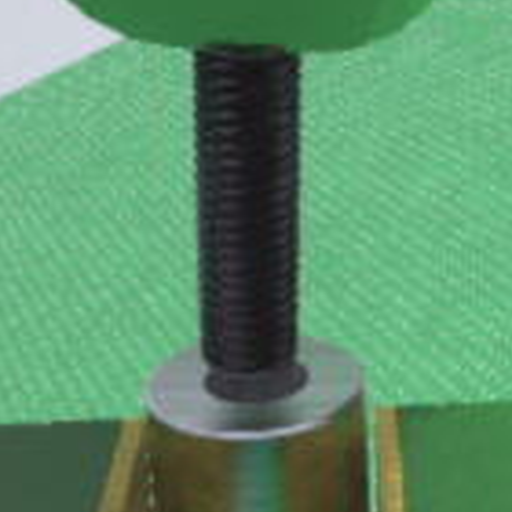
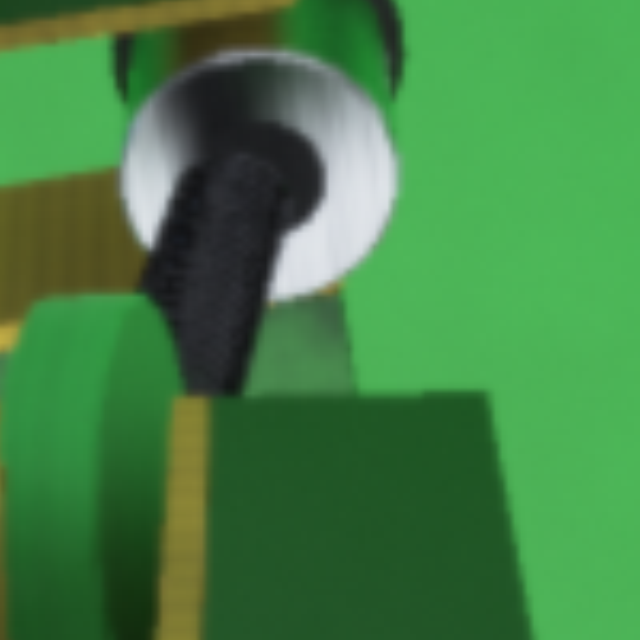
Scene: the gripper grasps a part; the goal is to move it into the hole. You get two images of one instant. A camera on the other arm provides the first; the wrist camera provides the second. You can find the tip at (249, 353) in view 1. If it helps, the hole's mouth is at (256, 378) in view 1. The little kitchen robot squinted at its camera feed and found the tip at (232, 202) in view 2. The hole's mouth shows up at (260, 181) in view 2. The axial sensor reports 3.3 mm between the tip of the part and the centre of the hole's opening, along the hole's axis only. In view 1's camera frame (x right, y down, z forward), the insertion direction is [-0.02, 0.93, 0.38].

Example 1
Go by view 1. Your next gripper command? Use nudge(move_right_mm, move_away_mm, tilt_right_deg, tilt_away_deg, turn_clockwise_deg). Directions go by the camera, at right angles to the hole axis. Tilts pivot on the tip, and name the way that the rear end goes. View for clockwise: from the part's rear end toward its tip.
nudge(0.4, 1.7, -2, 9, 0)
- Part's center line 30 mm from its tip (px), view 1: (246, 10)
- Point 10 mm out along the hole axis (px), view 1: (250, 268)
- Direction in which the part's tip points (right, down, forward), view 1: [-0.09, 0.85, 0.51]
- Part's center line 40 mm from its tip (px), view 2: (107, 593)
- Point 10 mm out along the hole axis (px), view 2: (261, 250)
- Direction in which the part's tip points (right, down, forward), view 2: [0.02, -0.45, 0.89]
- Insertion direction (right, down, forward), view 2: [-0.13, -0.38, 0.91]
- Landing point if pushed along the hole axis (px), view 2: (232, 180)
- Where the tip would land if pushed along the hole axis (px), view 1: (251, 389)
